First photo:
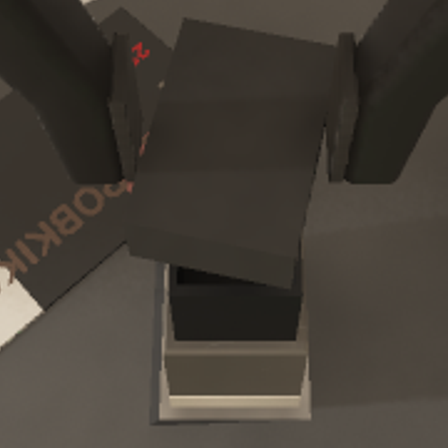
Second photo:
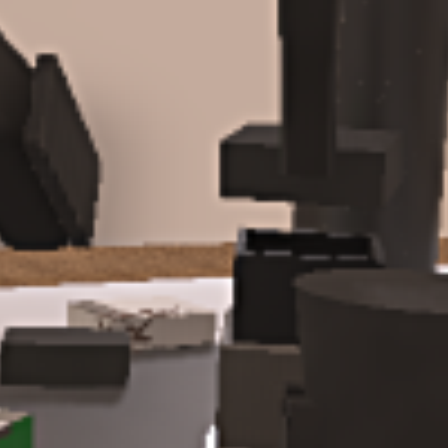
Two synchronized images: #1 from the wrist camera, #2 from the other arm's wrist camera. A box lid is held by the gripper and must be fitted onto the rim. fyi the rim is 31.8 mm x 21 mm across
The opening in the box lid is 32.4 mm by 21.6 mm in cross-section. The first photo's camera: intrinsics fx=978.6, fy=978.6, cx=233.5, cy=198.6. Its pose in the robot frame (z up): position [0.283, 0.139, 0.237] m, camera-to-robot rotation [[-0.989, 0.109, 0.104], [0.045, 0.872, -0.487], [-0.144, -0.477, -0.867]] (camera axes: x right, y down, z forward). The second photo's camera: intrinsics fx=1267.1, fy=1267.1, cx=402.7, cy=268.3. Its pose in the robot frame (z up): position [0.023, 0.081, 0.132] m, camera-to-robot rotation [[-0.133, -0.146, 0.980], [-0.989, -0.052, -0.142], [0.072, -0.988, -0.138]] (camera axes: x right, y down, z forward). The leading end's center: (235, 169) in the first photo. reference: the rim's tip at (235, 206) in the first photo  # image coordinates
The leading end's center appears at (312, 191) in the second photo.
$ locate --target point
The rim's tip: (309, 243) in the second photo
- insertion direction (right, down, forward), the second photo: [-0.08, 0.96, 0.28]

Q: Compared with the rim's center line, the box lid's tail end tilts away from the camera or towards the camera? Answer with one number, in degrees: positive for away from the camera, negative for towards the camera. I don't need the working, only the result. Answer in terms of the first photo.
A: -3

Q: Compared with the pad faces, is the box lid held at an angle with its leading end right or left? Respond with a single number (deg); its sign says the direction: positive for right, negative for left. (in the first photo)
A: 0

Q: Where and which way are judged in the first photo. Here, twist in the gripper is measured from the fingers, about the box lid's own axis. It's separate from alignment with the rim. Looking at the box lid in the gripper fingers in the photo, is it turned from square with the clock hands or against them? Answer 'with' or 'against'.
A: with
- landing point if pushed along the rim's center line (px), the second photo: (309, 243)

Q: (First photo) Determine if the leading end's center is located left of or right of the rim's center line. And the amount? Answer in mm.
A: 0.0 mm
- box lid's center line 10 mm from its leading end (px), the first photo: (236, 137)
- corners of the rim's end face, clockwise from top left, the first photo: (174, 124), (296, 124), (303, 295), (168, 295)

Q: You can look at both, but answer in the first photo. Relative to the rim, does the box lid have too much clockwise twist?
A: Yes.

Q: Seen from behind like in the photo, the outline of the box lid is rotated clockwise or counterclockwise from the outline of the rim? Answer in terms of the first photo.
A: clockwise
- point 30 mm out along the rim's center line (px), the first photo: (236, 102)
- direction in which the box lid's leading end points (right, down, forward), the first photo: [0.00, 0.44, 0.90]
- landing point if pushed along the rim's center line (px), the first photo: (235, 206)
